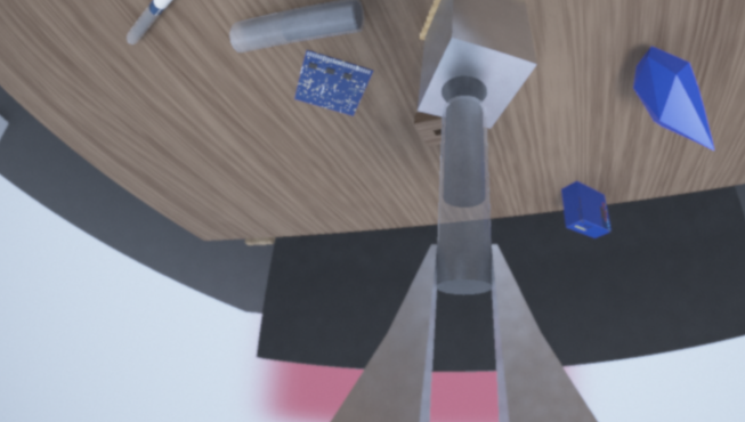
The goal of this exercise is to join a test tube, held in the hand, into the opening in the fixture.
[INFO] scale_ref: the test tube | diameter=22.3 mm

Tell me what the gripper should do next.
It's lined up and straight, so slide it straight in.
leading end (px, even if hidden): (464, 108)
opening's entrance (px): (464, 92)
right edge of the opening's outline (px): (487, 92)
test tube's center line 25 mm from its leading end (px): (464, 148)
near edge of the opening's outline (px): (464, 75)
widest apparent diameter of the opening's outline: 46 px
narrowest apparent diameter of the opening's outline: 32 px
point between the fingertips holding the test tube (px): (464, 253)
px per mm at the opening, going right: 1.9
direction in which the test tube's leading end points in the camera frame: [0.00, -0.84, 0.54]
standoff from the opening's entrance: 11.7 mm
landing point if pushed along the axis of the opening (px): (464, 92)
